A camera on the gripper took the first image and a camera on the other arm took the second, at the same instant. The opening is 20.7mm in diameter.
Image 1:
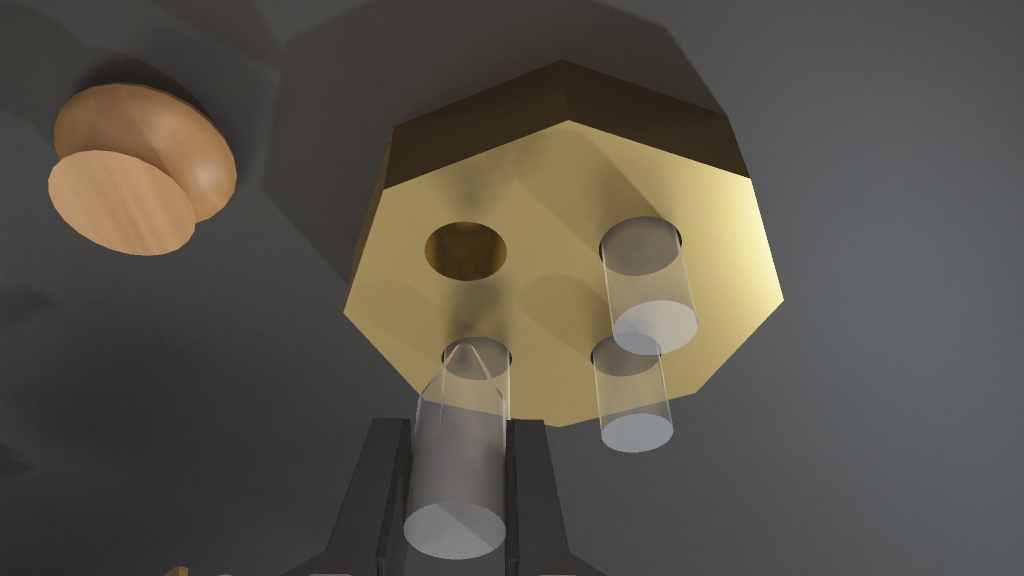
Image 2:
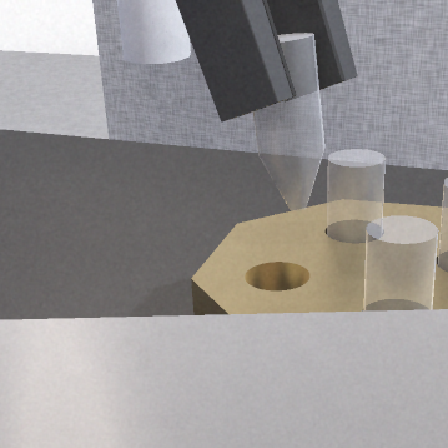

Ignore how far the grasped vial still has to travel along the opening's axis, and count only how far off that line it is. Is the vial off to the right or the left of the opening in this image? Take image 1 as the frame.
The right

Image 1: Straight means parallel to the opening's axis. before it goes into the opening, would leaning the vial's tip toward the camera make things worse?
no

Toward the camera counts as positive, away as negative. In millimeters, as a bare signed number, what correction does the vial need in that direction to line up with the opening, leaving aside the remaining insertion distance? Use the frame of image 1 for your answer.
8.6

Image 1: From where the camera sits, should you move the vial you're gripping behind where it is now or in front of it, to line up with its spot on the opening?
In front
